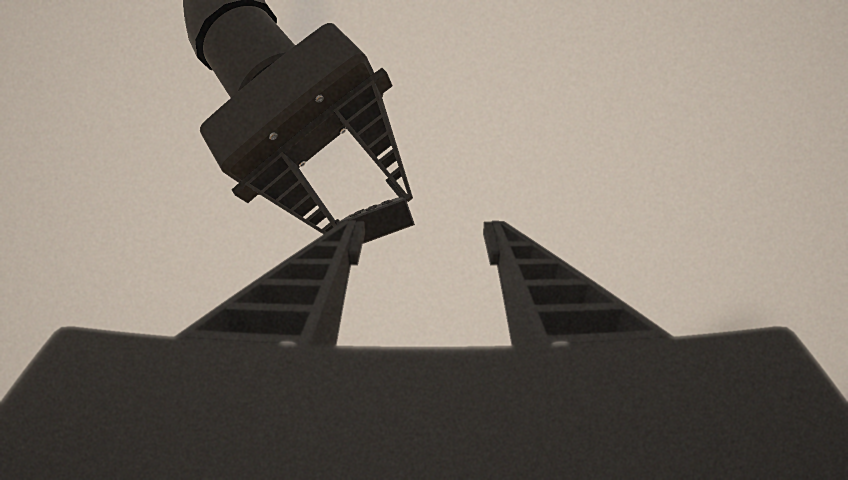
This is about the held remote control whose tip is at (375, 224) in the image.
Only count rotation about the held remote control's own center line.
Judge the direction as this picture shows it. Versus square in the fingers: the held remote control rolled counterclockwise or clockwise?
clockwise
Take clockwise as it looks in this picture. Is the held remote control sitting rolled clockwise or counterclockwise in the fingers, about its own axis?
clockwise
